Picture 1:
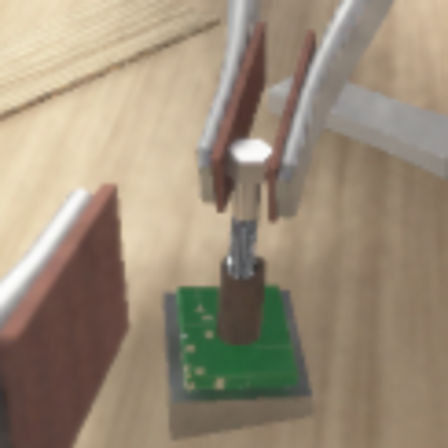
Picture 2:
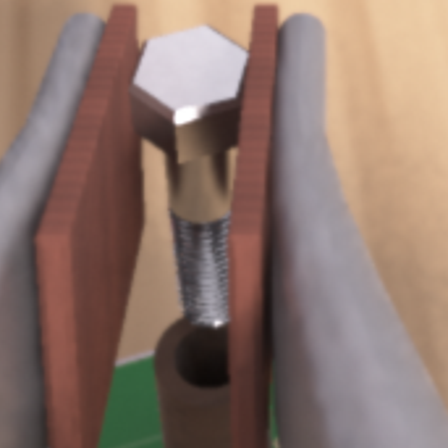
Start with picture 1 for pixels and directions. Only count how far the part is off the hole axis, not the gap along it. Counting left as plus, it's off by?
0.6 mm

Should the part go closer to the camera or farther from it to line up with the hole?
Farther

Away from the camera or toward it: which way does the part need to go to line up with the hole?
away

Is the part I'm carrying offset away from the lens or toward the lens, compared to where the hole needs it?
It's offset toward the lens.
